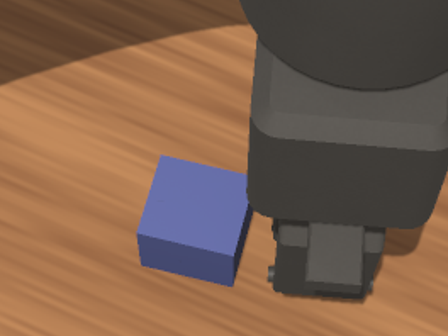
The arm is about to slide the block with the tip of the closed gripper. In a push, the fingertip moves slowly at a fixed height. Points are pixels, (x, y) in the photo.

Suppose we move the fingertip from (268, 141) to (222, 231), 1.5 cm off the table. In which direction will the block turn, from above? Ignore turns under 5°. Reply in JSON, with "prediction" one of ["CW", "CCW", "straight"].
{"prediction": "CW"}
